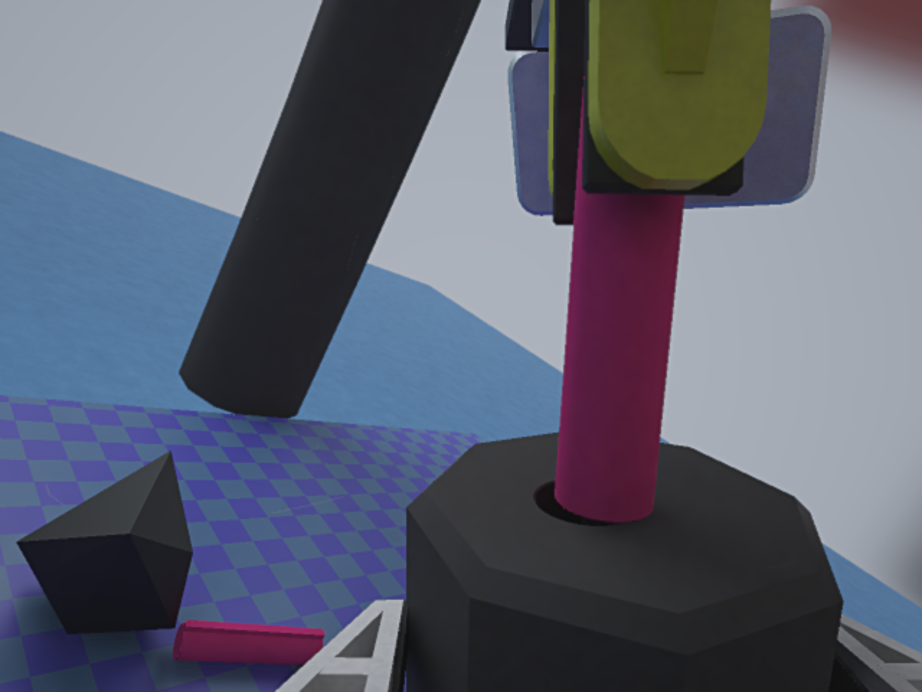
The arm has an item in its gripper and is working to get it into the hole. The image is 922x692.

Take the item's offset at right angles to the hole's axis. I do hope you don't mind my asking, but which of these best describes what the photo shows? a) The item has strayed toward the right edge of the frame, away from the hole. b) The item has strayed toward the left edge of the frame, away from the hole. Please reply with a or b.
a
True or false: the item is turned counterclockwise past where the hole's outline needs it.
False
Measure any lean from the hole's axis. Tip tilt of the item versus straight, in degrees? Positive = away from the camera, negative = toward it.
-2°
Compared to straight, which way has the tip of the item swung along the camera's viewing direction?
Toward the camera
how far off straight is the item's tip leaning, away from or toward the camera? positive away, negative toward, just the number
-2°
